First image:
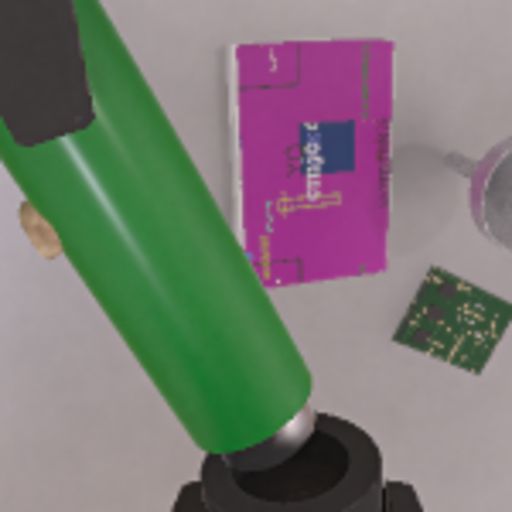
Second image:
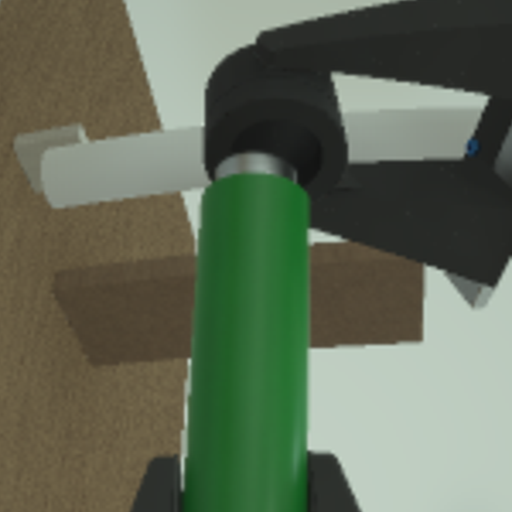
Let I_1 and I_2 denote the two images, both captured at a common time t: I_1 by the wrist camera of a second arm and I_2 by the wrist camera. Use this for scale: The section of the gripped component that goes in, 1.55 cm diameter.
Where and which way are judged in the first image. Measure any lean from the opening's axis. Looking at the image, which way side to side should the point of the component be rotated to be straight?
Left

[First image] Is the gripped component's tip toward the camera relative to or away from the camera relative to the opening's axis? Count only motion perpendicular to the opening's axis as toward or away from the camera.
away
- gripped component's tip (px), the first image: (270, 436)
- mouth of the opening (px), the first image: (290, 462)
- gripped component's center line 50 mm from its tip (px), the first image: (92, 149)
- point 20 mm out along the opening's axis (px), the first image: (277, 347)
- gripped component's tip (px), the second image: (256, 174)
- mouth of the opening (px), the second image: (276, 157)
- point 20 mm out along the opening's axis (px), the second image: (282, 222)
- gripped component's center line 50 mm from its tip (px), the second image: (247, 427)
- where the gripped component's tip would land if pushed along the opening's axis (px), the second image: (255, 166)
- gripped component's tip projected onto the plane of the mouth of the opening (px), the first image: (271, 450)

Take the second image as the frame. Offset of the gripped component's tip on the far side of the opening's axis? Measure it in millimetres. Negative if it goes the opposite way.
2

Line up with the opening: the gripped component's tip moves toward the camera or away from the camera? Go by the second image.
toward

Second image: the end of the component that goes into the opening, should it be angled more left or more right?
left

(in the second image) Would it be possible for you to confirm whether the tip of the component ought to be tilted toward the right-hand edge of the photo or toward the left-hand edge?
It ought to be tilted toward the left-hand edge.
